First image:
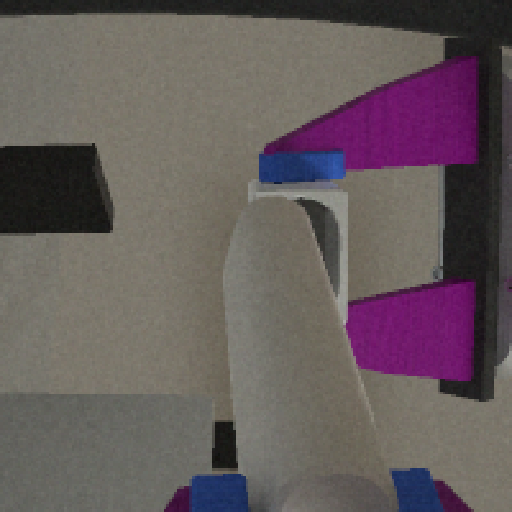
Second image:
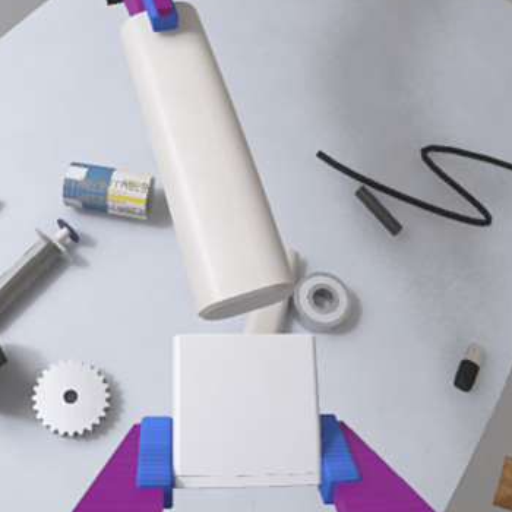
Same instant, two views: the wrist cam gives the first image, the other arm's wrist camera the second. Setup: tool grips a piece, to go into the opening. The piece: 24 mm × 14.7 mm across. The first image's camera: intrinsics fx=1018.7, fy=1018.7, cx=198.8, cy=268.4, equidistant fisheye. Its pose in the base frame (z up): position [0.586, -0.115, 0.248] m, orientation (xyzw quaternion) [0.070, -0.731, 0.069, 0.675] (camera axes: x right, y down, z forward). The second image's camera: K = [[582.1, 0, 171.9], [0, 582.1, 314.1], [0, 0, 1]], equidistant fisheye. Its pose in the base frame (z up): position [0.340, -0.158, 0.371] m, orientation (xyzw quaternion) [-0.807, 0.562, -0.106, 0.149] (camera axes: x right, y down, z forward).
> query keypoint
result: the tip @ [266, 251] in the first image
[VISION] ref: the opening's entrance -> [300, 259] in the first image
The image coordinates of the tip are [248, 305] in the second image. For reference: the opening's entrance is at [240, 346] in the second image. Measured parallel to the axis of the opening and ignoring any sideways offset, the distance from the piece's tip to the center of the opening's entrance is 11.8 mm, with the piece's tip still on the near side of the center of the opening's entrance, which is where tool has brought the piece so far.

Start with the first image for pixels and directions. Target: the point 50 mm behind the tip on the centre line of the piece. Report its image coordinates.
[290, 376]
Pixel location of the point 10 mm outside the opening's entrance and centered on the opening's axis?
[304, 266]
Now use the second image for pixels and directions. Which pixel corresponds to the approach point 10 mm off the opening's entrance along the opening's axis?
[238, 301]
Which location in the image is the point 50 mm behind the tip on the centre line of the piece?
[194, 129]
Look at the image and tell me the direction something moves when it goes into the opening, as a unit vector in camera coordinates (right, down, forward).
[0.00, 0.95, -0.30]
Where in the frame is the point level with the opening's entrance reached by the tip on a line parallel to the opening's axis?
[250, 354]
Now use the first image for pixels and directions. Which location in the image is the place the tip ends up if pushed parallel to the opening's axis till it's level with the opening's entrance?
[263, 243]
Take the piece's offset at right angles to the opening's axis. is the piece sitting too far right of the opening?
no
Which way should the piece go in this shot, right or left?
It should go right.
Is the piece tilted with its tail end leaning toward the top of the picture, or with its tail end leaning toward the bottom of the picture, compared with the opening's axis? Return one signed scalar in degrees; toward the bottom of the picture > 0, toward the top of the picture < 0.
14
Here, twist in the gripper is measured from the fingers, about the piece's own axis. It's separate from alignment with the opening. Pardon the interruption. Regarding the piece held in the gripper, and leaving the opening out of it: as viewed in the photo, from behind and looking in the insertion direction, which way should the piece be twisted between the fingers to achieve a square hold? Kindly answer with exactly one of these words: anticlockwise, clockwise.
anticlockwise
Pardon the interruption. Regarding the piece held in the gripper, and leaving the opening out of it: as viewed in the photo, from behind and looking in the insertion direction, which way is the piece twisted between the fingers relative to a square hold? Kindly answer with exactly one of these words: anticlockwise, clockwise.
clockwise
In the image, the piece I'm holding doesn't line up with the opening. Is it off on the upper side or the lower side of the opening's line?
upper
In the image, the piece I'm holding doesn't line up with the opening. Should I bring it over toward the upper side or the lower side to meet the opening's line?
lower
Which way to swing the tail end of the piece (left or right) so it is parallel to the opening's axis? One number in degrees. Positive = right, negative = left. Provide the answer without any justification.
-2
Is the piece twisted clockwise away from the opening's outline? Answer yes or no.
Yes
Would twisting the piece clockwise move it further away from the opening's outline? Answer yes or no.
Yes
